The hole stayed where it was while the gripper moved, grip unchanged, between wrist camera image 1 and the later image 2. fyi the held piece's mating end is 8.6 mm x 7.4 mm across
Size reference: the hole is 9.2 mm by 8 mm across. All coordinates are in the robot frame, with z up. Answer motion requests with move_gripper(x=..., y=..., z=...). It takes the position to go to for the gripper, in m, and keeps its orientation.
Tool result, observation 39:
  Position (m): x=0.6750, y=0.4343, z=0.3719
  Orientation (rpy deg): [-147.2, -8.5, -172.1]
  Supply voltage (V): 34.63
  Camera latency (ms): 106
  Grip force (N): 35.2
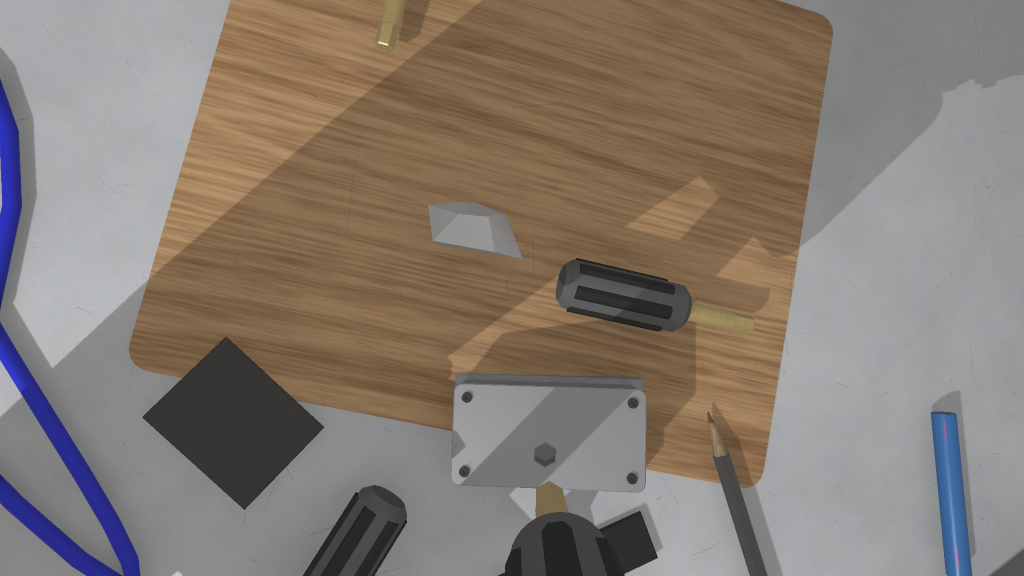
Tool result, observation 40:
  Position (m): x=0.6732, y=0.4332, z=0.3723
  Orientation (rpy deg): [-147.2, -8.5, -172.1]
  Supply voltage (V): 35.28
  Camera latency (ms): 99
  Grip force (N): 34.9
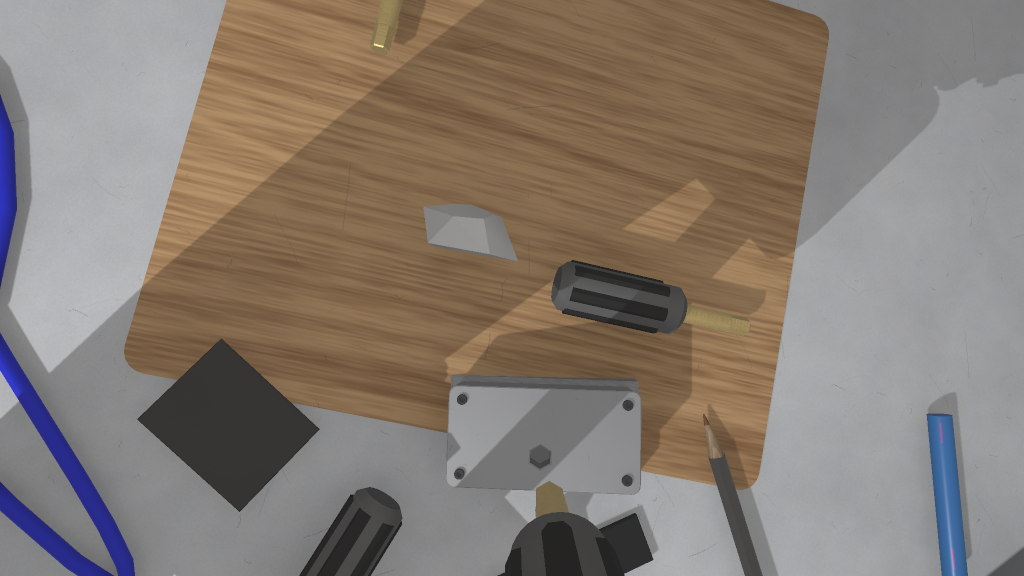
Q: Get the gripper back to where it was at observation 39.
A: move_gripper(x=0.6750, y=0.4343, z=0.3719)
